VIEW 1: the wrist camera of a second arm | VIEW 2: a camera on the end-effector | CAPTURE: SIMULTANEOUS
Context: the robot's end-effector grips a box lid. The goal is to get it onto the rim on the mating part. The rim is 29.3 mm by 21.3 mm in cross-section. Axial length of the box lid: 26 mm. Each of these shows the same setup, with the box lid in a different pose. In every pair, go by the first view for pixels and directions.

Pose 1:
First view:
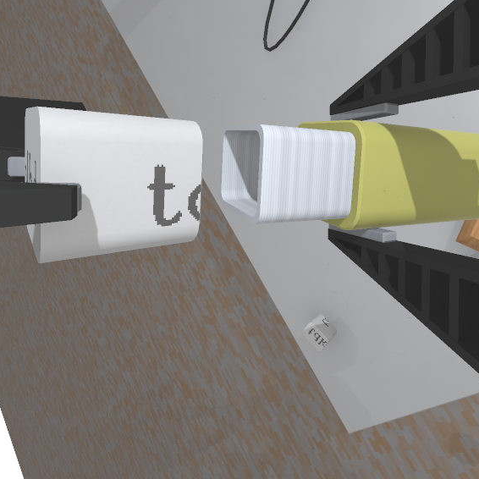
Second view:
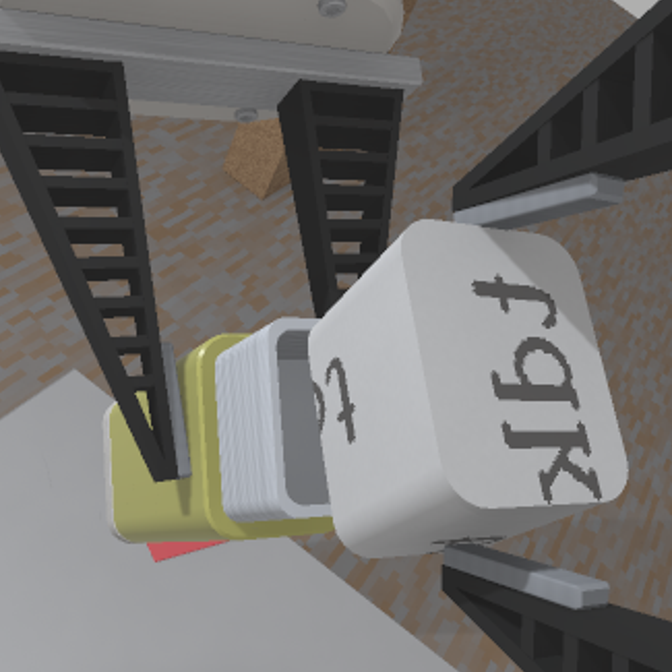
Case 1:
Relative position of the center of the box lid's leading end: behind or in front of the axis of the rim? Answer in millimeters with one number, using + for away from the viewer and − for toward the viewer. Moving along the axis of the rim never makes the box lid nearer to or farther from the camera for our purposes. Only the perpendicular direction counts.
4.6

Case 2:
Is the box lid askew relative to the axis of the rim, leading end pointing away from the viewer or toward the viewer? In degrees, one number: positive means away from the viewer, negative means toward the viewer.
12

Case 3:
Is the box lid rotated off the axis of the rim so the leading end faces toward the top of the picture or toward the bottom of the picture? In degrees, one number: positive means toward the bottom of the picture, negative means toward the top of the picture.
-1
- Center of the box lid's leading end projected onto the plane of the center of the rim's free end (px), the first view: (231, 175)
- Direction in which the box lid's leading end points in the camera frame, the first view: [0.75, -0.01, 0.66]
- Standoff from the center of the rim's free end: 14.7 mm

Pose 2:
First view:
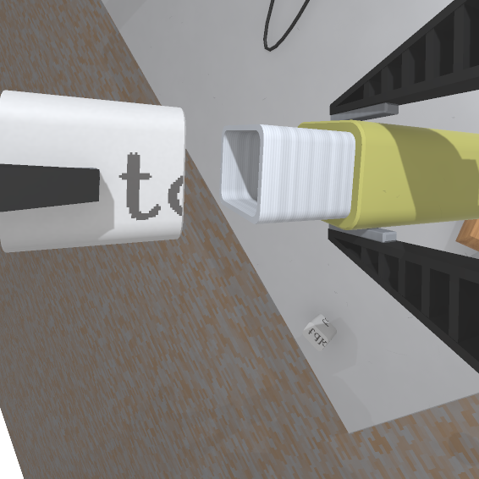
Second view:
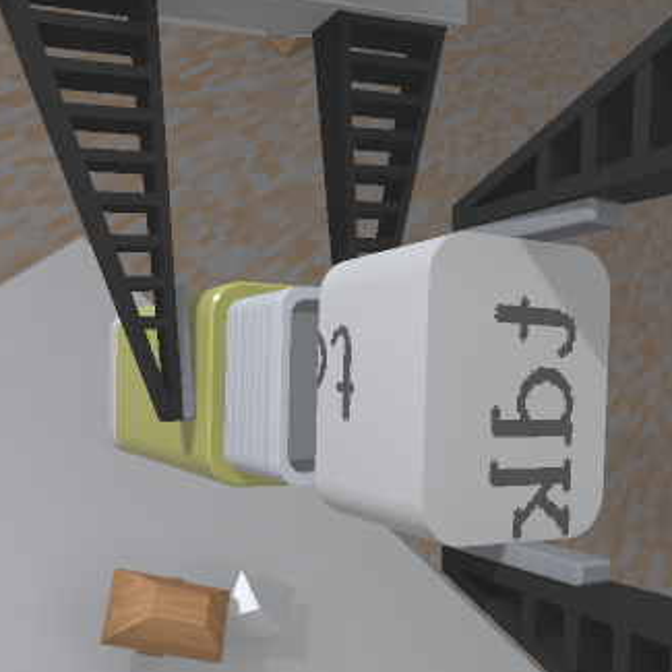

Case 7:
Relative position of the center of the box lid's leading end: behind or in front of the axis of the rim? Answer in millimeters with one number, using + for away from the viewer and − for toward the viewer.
0.0

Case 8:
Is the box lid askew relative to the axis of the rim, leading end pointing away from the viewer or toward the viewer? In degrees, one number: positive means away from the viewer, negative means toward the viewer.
0

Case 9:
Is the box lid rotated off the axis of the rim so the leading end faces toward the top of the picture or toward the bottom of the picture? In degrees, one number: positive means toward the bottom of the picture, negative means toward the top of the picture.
0
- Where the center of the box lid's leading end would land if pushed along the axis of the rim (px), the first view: (238, 169)
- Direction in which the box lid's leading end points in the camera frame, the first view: [0.87, 0.01, 0.50]
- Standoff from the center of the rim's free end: 15.6 mm

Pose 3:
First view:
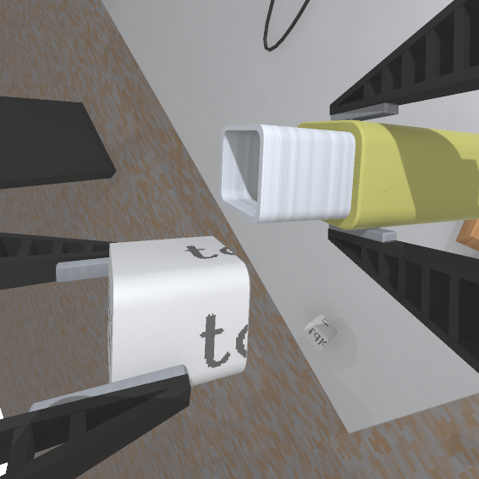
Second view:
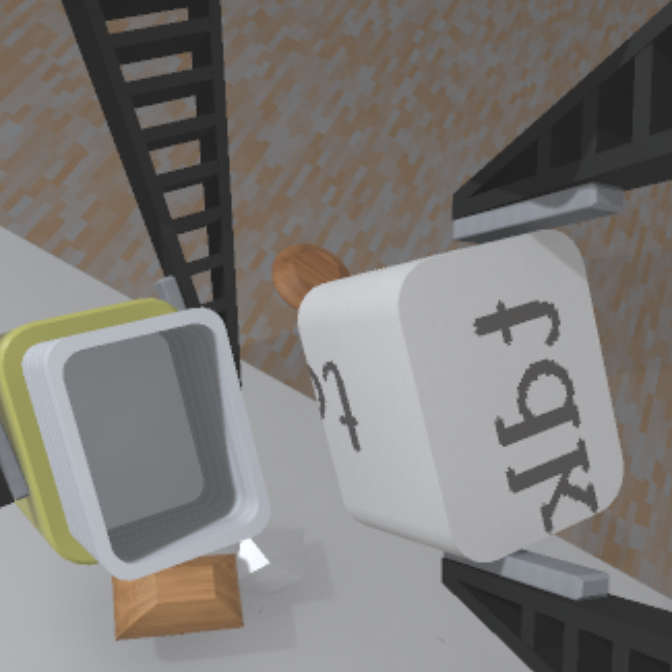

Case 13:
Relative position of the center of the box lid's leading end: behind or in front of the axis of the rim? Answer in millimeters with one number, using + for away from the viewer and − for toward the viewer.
11.1

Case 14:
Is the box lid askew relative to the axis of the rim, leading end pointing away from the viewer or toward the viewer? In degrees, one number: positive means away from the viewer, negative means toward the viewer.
1

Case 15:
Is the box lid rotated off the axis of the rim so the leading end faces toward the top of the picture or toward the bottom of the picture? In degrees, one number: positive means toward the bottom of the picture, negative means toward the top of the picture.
0
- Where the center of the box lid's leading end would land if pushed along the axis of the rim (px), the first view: (229, 294)
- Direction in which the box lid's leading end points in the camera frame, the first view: [0.86, 0.02, 0.50]
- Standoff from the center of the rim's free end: 1.1 mm

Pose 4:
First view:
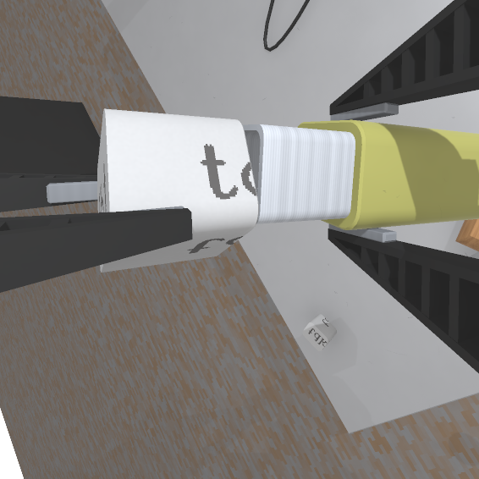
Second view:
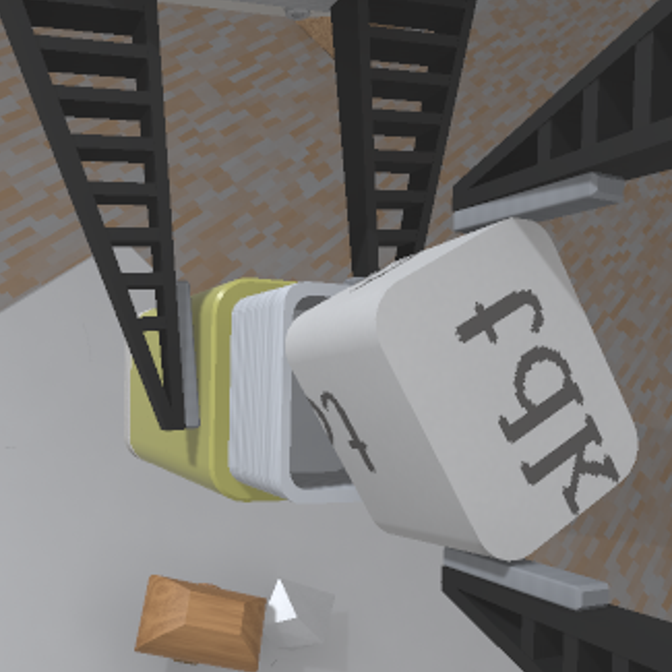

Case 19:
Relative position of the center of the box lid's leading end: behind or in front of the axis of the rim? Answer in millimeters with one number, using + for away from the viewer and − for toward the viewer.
0.9

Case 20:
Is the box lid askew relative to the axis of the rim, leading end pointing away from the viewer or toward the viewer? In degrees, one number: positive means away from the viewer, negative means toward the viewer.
3

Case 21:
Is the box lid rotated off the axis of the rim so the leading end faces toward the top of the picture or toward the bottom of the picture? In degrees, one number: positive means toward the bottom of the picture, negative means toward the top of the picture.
-1
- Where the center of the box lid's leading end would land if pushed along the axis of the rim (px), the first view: (236, 192)
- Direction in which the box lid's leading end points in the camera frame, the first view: [0.84, -0.01, 0.54]
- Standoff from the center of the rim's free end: 2.9 mm
